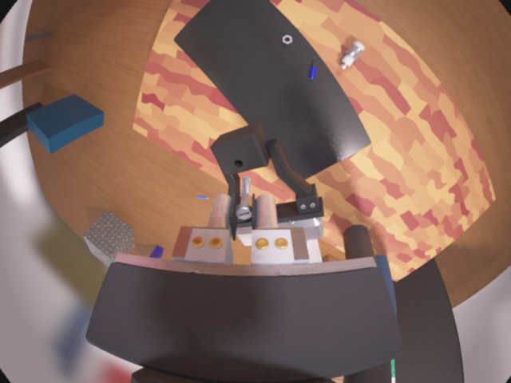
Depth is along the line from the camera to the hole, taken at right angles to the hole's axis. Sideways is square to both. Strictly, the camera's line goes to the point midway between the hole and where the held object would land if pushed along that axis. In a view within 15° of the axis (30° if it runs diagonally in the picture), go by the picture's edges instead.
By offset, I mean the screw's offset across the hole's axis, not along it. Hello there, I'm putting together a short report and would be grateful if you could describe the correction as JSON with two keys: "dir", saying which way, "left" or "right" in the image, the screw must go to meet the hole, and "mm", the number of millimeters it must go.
{"dir": "left", "mm": 9.2}
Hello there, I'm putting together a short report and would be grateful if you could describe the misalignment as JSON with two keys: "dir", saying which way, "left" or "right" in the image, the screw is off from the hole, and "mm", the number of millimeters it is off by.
{"dir": "right", "mm": 9.2}
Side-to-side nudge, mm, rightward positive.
-9.2 mm
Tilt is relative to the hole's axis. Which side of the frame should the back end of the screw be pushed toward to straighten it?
Left
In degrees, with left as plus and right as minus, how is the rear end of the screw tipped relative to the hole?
-9°
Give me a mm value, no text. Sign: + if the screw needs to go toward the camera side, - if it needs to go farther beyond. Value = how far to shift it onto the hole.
7.0
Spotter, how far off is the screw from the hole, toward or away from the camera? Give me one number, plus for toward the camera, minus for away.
-7.0 mm
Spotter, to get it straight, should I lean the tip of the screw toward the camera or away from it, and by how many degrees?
Toward the camera, 4°
